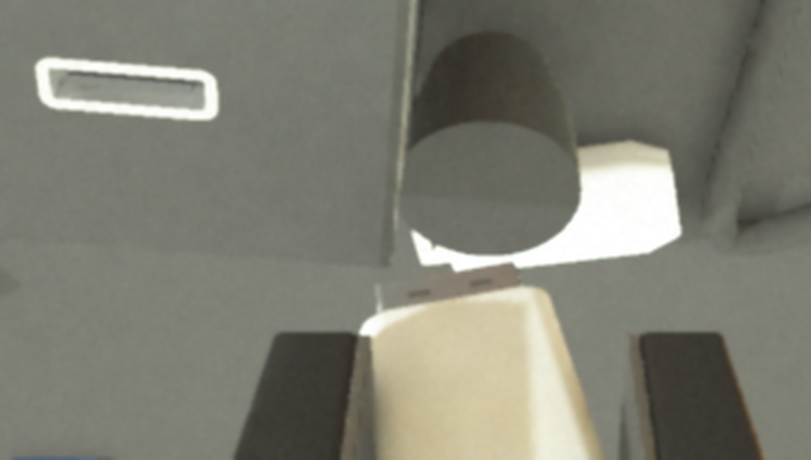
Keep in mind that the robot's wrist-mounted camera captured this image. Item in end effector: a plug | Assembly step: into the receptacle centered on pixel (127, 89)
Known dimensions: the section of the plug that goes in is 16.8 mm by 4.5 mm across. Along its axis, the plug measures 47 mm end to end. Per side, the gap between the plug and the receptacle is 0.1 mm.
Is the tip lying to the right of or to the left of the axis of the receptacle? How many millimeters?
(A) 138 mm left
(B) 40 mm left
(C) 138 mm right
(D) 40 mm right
D
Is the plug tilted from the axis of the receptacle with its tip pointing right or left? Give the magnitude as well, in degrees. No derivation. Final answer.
11.5° left
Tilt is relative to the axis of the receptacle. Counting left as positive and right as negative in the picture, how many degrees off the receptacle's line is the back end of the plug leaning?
-11.5°
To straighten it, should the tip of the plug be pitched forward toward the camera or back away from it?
The tip should be pitched forward toward the camera.
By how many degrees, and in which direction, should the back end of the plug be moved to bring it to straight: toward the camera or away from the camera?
8.4°, away from the camera
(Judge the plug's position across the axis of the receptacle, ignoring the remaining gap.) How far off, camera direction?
19 mm too far from the camera.
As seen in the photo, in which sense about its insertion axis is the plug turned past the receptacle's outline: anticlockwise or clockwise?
anticlockwise
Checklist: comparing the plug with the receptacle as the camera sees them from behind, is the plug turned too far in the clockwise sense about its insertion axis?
No
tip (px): (446, 283)
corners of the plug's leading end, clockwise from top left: (375, 282), (514, 257), (514, 285), (377, 310)
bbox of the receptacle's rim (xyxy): [46, 66, 207, 111]
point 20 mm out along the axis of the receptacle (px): (63, 233)
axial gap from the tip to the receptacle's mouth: 2 mm
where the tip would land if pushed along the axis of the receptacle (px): (447, 269)
